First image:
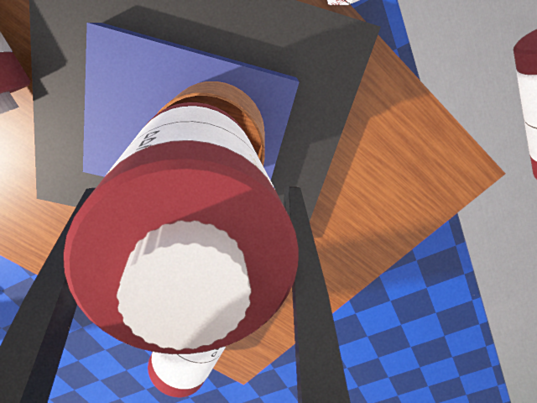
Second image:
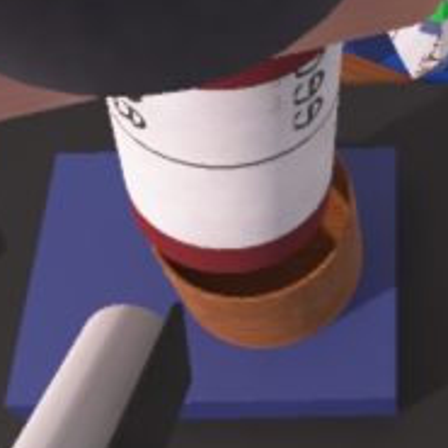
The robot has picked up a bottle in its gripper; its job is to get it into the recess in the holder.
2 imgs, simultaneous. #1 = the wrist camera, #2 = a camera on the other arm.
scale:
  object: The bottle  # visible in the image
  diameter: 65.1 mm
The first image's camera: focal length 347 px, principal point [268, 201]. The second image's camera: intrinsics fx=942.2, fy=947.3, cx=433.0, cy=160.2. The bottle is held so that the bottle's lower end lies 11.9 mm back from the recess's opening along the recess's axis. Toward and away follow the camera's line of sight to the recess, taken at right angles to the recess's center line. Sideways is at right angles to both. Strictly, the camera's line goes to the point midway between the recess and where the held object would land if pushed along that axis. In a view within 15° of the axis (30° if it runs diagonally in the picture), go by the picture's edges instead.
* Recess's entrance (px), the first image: [206, 153]
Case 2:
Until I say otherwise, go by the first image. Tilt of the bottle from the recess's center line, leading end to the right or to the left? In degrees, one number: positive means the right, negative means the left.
-6
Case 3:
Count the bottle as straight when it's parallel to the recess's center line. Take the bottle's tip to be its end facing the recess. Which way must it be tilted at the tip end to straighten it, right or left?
right
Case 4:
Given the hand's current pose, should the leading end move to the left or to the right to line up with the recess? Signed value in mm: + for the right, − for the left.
3.8
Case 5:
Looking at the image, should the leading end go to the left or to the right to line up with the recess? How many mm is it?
Right, 3.8 mm
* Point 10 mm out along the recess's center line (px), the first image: [203, 159]
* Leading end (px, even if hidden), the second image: [232, 190]
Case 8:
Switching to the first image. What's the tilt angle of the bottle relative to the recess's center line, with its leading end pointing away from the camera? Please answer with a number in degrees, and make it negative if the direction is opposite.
7
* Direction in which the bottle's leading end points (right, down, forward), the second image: [-0.13, 0.58, 0.80]
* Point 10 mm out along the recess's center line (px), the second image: [245, 190]
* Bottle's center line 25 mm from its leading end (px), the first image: [194, 173]
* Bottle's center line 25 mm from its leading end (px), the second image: [229, 145]
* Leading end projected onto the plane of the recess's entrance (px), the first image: [199, 153]
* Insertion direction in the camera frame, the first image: [-0.01, -0.45, 0.89]
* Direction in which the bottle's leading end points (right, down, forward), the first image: [-0.17, -0.39, 0.91]
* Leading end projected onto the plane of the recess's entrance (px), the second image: [238, 206]
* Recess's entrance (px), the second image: [250, 204]
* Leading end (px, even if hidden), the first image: [195, 160]
